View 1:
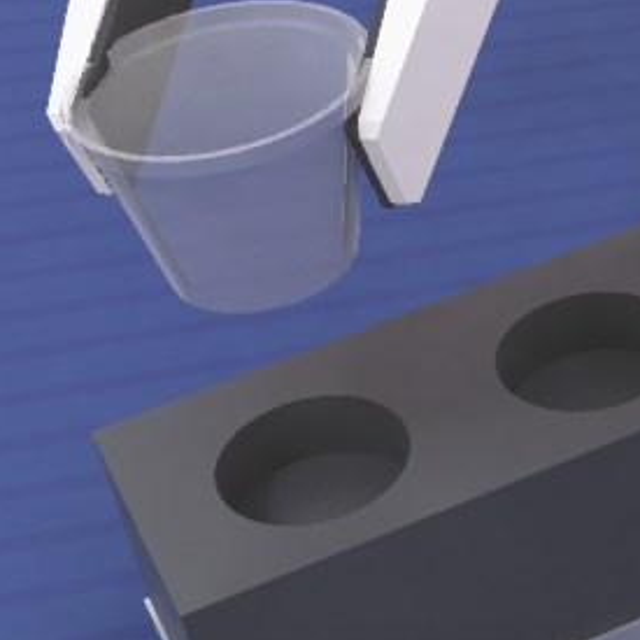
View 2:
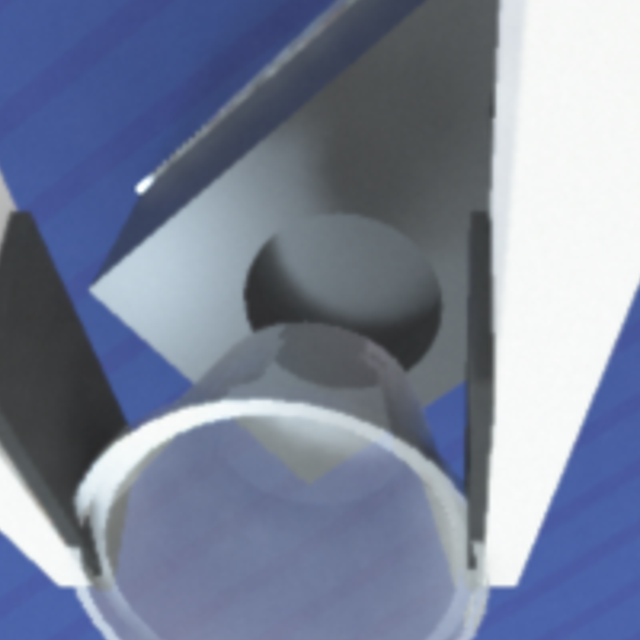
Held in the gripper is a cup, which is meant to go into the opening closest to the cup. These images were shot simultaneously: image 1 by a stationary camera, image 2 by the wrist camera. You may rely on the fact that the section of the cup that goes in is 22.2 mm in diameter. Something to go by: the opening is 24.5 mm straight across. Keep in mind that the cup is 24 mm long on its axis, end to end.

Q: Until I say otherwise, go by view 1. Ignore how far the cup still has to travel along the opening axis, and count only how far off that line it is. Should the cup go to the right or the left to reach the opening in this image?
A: The left
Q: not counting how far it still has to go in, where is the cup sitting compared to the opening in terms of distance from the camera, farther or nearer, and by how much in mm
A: farther, 2.9 mm
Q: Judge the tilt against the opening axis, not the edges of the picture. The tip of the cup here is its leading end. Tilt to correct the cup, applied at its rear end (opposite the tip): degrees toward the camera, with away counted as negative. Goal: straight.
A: 2°
